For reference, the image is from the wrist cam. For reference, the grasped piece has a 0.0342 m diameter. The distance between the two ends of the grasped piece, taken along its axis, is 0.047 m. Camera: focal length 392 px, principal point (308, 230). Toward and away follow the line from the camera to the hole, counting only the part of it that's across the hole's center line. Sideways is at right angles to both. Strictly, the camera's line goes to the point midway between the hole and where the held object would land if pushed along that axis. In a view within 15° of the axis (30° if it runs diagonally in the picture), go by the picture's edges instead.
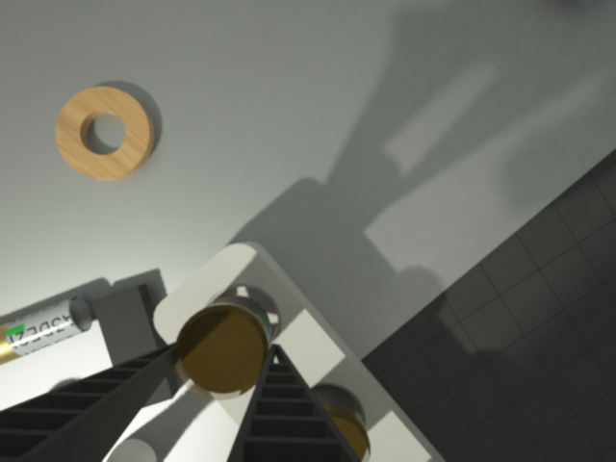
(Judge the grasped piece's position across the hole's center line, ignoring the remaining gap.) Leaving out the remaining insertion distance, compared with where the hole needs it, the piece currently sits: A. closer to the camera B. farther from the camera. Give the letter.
B

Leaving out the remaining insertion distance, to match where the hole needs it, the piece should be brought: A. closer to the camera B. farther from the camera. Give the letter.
A

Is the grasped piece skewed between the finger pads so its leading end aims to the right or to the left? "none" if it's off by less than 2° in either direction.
left

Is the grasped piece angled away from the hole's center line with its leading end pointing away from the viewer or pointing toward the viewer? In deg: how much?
5° away

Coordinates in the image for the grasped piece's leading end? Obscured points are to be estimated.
(235, 330)

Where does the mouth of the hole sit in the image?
(241, 323)

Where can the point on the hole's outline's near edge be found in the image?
(260, 292)

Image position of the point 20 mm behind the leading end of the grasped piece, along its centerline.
(230, 338)

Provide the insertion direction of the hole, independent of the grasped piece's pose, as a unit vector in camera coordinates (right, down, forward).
[-0.04, 0.01, 1.00]

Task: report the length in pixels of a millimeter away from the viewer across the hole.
2.1

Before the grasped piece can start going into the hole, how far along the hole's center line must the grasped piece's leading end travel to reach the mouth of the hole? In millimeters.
Hard to tell from nearly end-on: about 0 to 13 mm. A look from the side would settle it.

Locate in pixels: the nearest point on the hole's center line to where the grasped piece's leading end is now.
(240, 325)

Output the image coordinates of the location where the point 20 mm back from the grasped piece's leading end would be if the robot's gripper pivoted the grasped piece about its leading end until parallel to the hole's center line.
(229, 342)

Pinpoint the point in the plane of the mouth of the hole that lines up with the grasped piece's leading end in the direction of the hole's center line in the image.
(236, 329)
